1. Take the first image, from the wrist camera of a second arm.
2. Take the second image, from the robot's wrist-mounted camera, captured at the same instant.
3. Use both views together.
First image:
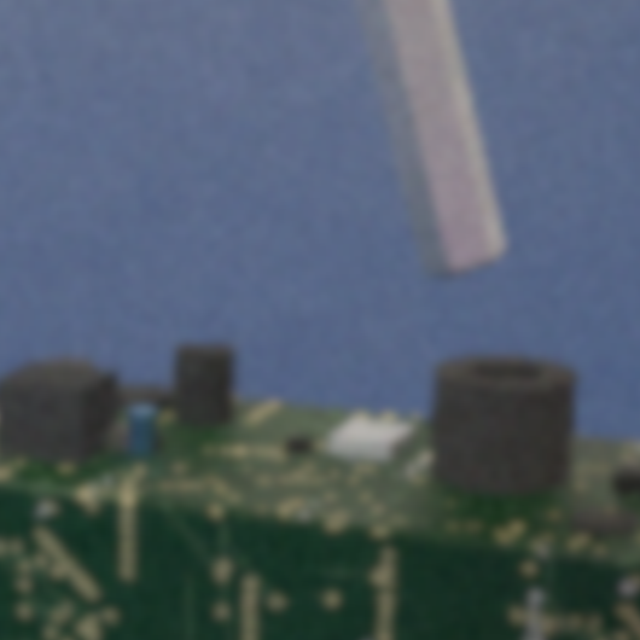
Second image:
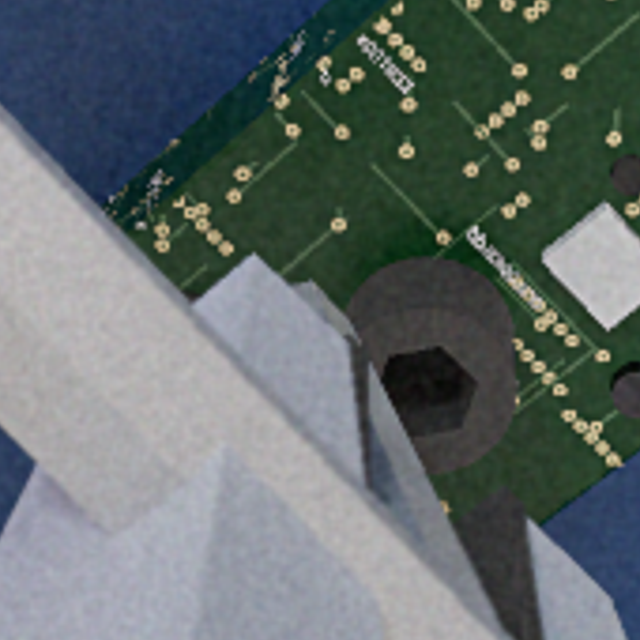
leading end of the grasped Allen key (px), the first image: (465, 265)
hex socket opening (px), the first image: (505, 370)
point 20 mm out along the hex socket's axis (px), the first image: (515, 185)
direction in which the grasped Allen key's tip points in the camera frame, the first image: [0.26, 0.90, 0.35]
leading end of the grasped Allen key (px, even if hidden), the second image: (294, 334)
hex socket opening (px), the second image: (424, 392)
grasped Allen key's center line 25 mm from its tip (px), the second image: (315, 401)
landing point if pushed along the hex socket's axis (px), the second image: (307, 265)
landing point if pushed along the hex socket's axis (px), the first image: (458, 400)
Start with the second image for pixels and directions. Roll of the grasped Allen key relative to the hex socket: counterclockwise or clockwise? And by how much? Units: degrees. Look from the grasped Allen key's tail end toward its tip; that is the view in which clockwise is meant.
1° clockwise
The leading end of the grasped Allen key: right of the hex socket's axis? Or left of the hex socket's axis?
left
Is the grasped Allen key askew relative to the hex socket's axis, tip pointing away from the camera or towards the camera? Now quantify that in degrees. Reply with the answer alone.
15° away
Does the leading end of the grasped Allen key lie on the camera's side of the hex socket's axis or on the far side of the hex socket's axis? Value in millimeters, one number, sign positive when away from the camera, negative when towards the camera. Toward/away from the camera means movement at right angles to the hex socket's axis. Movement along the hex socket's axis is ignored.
-10.5
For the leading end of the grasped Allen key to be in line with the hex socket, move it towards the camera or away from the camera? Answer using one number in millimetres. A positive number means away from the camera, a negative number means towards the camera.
10.5
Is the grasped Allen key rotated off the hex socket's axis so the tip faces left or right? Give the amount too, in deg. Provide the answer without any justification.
6° left
